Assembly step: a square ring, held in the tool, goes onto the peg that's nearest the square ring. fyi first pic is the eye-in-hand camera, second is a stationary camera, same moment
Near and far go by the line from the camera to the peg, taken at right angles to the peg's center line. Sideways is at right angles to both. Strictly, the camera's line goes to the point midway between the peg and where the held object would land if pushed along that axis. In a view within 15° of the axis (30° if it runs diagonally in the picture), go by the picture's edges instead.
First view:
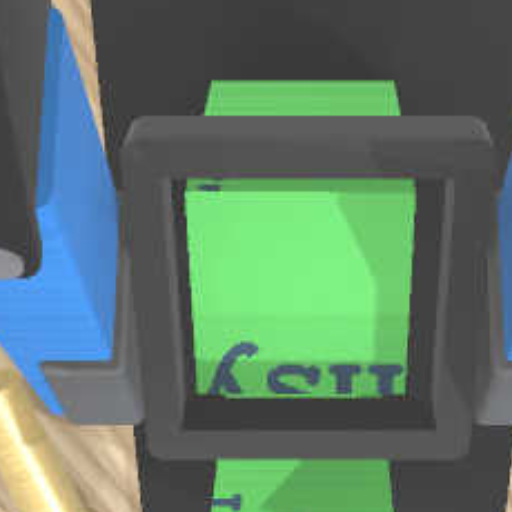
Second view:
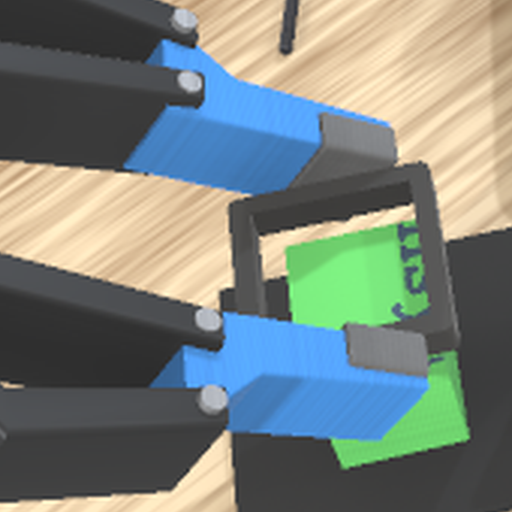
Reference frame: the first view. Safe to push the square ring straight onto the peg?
No. Shift the square ring 0.002 m to the far side. Then slide it straight on.

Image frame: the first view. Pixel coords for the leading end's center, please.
x=308, y=283

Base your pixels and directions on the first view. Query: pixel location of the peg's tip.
x=300, y=298

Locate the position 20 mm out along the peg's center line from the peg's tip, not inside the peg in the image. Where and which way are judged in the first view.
x=299, y=381

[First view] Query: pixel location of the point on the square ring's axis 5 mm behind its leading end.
x=308, y=301

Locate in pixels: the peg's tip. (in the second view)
x=358, y=288

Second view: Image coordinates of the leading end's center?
x=346, y=285

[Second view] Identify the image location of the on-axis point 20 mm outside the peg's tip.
x=337, y=230

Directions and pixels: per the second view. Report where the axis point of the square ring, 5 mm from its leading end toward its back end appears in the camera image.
x=341, y=271

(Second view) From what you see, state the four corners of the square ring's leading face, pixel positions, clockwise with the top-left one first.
x=236, y=224, x=434, y=182, x=461, y=349, x=252, y=396

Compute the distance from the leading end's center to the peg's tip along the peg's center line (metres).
0.000

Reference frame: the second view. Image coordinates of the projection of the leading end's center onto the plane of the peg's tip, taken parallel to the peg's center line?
x=346, y=286

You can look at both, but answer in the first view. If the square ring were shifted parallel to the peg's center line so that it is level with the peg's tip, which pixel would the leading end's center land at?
x=308, y=282

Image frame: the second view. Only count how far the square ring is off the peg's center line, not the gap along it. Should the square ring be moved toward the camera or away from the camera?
toward the camera

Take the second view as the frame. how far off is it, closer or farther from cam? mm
farther, 1 mm
